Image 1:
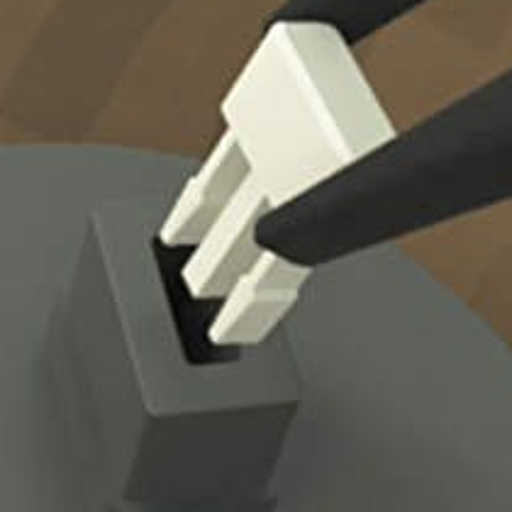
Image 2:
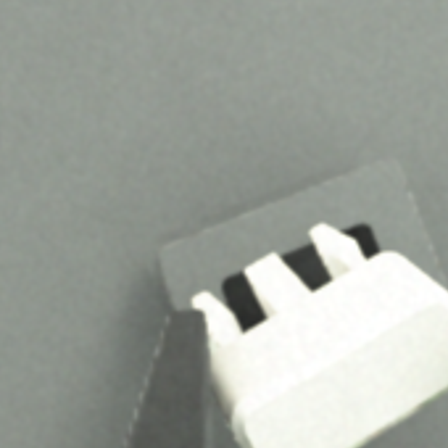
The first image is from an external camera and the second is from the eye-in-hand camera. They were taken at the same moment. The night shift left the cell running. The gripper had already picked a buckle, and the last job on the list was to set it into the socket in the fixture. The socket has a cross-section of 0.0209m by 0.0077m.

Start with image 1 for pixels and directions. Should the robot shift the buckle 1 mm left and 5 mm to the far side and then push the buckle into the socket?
No. Tilt the buckle's rear end 13° left and 13° to the near side, pivoting on its tip. Turn it 8° clockwise, as seen from its rear end. Then make that move, and slide it straight in.
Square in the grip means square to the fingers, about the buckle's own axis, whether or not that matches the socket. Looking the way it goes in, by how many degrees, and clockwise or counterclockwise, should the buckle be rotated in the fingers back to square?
It should be rotated 22° clockwise back to square.
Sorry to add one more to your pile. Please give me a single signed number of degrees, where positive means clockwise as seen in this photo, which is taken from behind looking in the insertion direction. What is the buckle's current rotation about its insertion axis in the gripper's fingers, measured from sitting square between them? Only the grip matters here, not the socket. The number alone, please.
-22
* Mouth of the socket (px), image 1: (195, 297)
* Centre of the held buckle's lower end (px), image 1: (209, 286)
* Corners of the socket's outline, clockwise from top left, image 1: (148, 236), (204, 230), (244, 360), (186, 367)
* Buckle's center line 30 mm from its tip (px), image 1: (317, 129)
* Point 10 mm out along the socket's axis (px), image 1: (209, 253)
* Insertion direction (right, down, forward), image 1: [-0.05, 0.58, 0.81]
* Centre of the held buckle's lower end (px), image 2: (270, 286)
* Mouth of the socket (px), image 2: (304, 278)
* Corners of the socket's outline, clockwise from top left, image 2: (218, 280), (368, 219), (390, 276), (239, 339)
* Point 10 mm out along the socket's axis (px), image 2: (311, 279)
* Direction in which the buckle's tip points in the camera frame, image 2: [-0.25, -0.01, 0.97]
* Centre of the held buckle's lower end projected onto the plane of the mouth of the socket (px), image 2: (266, 284)
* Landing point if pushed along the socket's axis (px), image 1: (196, 328)
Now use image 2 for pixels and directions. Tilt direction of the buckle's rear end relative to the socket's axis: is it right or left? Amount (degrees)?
Right, 11°
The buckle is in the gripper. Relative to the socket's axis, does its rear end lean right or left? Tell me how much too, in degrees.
Right, 11°
